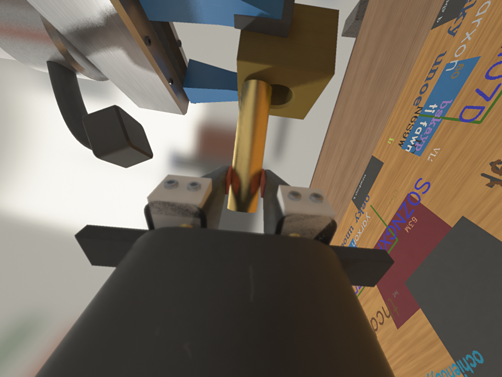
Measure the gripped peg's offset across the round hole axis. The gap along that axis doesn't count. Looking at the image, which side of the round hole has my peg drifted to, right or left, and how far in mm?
Left, 13.2 mm

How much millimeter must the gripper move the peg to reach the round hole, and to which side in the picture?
13.2 mm to the right

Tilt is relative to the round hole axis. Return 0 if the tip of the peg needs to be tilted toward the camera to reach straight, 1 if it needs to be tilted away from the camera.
1

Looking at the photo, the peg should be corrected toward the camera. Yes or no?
No

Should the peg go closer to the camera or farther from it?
Farther

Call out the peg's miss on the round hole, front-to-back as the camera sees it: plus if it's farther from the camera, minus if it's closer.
-10.5 mm
